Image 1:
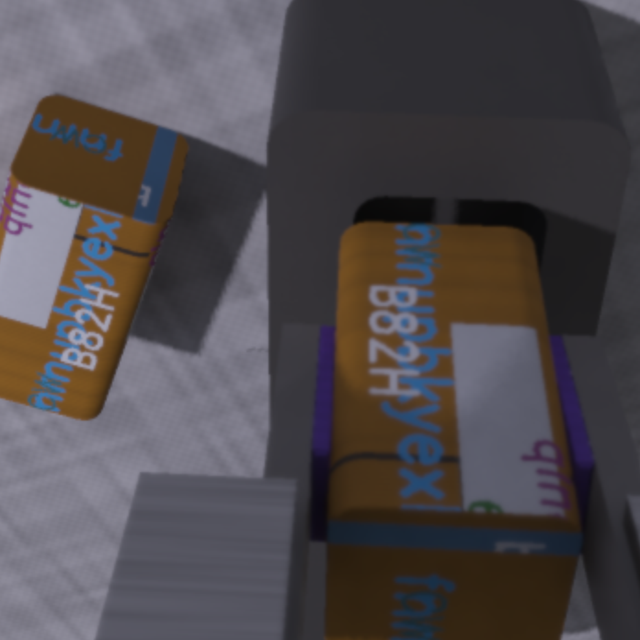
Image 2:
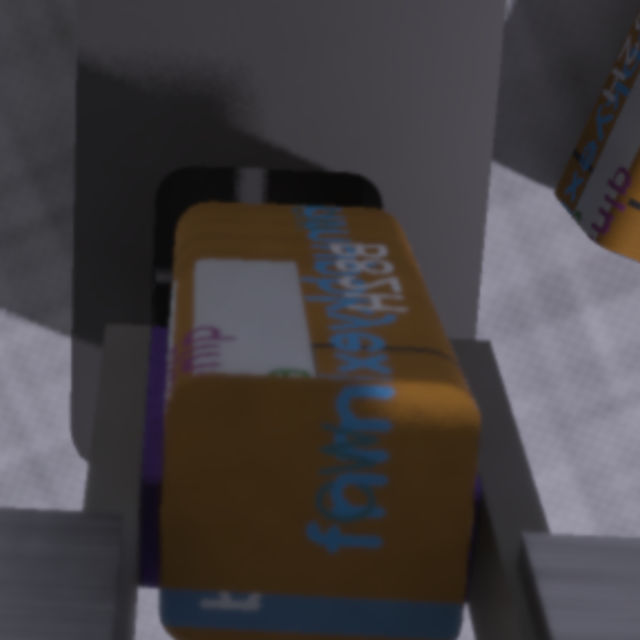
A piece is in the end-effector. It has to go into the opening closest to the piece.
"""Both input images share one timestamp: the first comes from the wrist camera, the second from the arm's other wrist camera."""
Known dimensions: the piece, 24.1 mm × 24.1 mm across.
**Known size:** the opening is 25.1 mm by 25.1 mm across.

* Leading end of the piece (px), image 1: (432,298)
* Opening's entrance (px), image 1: (444,273)
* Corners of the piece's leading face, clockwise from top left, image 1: (340,220), (537,227), (516,370), (336,362)
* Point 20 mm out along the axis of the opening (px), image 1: (451,382)
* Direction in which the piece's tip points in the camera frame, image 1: [0.06, -0.57, 0.82]
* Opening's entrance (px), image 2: (264,277)
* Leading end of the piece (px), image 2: (285,312)
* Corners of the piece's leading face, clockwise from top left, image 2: (176,200), (406,209), (391,420), (169,410)
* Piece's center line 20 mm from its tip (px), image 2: (297,391)
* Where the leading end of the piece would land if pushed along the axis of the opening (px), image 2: (282,290)
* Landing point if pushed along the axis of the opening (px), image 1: (430,265)
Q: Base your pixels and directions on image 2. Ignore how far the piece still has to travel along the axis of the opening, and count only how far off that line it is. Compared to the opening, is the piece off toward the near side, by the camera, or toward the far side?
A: Toward the far side, 2 mm.
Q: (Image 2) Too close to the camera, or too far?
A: Too far.
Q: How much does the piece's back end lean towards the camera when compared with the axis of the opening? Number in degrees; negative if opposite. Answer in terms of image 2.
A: 0
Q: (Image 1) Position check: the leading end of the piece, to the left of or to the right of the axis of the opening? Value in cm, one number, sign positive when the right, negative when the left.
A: -0.2
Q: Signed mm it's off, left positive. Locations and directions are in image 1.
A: 2 mm
